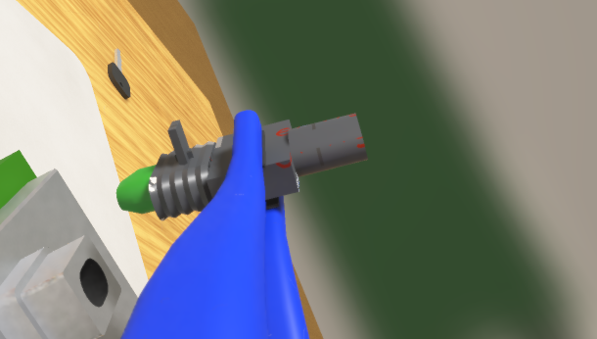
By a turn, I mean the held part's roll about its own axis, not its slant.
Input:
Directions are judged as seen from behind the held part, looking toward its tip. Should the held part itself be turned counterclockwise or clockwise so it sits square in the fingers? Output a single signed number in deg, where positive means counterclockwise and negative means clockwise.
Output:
9
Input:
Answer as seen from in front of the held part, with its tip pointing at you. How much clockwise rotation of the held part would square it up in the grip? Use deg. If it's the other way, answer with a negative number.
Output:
9
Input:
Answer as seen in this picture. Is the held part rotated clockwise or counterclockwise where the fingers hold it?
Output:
Clockwise
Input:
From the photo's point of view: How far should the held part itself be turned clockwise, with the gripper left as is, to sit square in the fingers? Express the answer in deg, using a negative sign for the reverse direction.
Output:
-9
